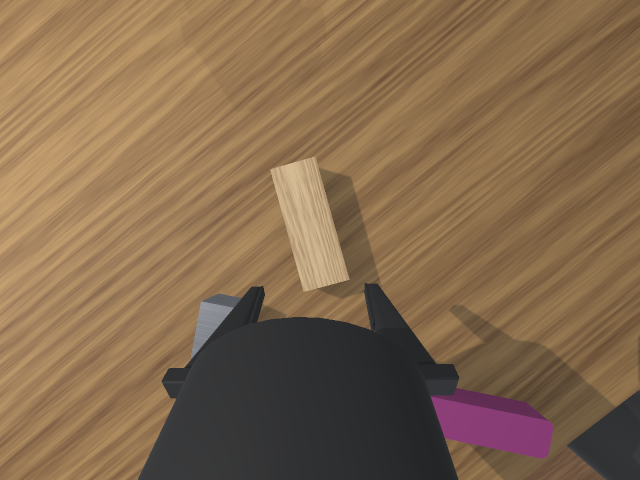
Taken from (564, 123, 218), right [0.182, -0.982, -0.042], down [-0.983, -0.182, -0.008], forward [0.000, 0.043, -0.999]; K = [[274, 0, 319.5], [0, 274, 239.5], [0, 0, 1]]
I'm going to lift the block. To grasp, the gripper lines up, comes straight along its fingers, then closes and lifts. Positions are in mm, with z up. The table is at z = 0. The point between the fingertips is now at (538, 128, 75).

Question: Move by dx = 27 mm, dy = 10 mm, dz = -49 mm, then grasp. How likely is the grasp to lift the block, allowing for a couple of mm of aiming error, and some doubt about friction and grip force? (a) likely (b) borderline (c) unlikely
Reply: b
